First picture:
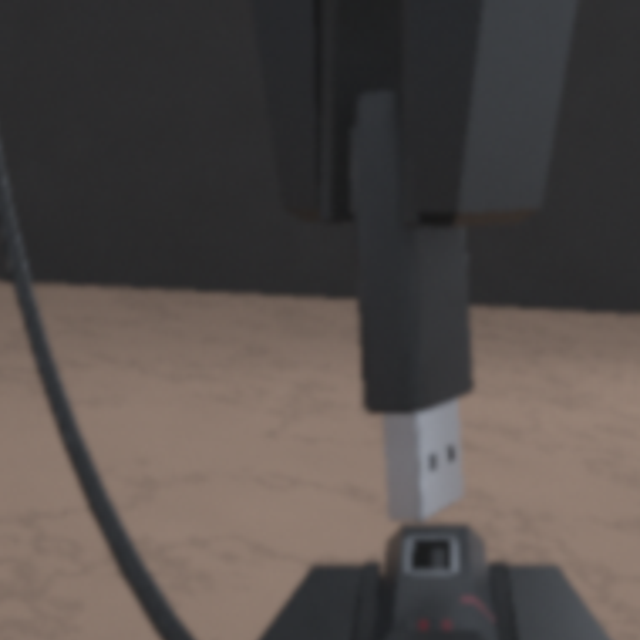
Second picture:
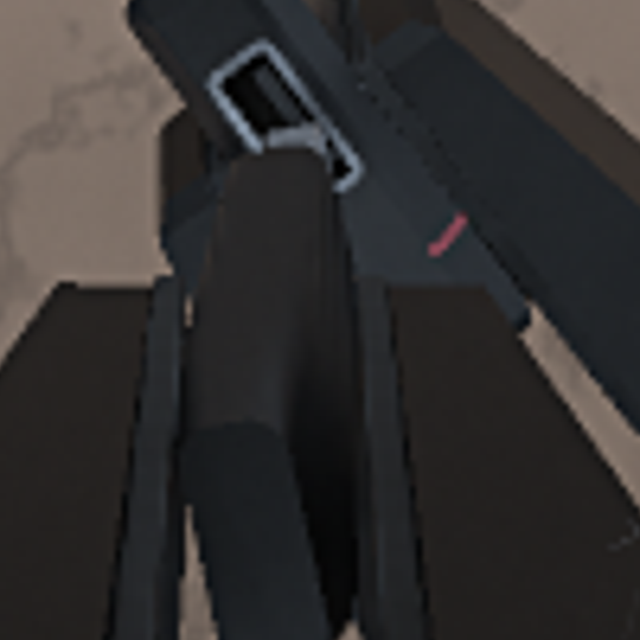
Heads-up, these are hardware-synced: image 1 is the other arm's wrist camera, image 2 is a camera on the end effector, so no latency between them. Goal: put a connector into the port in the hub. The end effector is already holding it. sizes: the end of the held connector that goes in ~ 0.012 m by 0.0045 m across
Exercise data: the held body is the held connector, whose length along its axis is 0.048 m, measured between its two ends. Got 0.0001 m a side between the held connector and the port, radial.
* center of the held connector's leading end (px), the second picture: x=311, y=202
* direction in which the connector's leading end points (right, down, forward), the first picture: [0.06, 0.98, -0.16]
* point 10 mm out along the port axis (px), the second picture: x=284, y=175
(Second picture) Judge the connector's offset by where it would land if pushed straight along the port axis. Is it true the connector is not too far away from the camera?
No
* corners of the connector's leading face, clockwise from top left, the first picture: x=387, y=520, x=430, y=496, x=464, y=497, x=423, y=522
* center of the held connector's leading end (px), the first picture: x=427, y=508
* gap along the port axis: 6.4 mm
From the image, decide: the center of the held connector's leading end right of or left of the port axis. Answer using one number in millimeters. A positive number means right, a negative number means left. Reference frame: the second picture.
2.0
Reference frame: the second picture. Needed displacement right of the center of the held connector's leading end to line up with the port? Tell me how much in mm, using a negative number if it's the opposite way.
-2.0
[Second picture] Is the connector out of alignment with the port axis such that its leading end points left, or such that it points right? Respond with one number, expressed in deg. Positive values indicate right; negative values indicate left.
4
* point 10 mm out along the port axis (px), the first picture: x=431, y=467
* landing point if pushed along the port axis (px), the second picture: x=310, y=170
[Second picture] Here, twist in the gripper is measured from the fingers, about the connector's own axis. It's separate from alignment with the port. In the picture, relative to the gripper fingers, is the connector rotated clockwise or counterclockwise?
It's rotated counterclockwise.
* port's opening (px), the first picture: x=431, y=554
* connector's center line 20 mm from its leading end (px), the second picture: x=292, y=320
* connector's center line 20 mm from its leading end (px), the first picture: x=416, y=332
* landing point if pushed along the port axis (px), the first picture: x=427, y=565
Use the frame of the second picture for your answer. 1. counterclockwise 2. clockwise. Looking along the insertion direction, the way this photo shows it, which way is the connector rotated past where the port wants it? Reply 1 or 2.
2
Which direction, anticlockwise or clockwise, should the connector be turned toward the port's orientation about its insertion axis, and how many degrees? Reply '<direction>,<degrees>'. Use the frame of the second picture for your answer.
anticlockwise,24
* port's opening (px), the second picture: x=285, y=127
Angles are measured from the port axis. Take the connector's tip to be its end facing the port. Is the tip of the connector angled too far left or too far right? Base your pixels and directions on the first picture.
Too far right
